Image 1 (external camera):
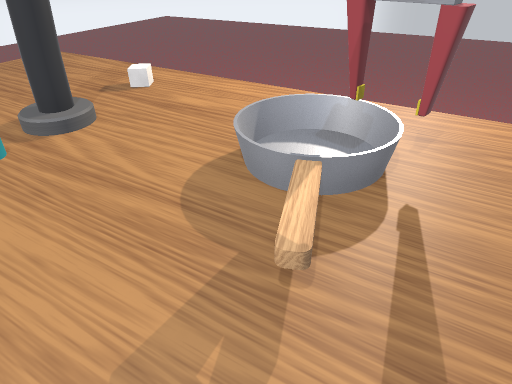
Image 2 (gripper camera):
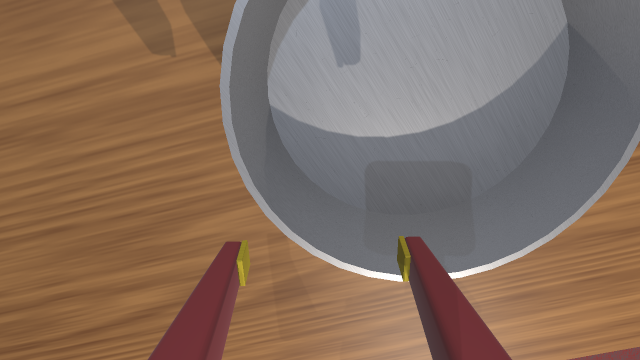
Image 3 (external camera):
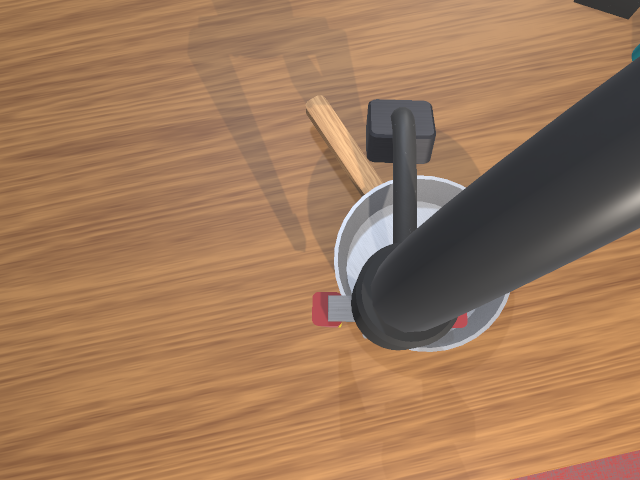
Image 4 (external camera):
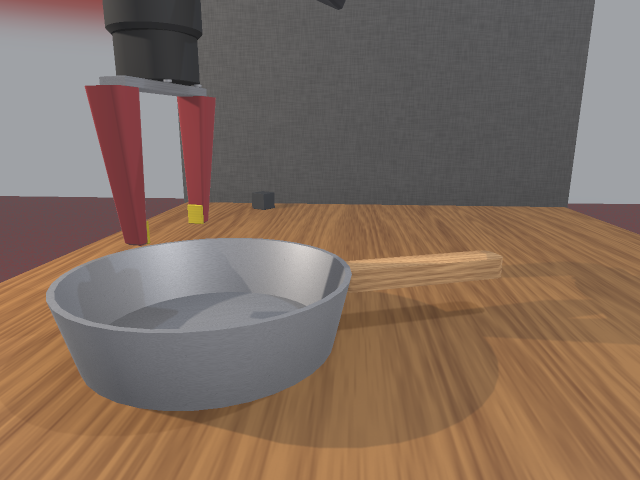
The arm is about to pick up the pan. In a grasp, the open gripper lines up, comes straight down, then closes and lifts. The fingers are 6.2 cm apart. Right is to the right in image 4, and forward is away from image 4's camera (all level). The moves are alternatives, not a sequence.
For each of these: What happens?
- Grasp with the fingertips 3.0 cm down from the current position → It swings in the fingers, since they grip too far from its center of mass.
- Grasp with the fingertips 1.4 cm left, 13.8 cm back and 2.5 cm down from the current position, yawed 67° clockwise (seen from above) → A finger hits the pan on the way in.
